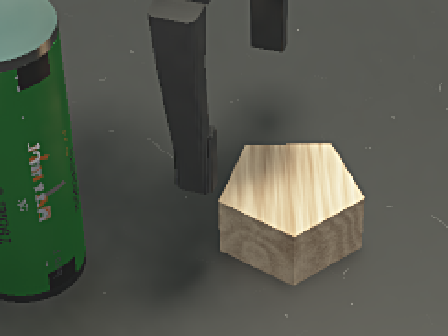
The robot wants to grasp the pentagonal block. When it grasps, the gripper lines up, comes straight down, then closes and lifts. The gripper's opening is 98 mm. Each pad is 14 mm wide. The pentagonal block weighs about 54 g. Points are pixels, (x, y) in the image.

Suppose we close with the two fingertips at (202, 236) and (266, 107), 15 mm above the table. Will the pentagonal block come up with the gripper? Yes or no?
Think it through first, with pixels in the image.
Way in: clear.
The fingers overlap it by 16 mm from their tips.
They only catch its edge, so the first finger pushes it aside.
Answer: No
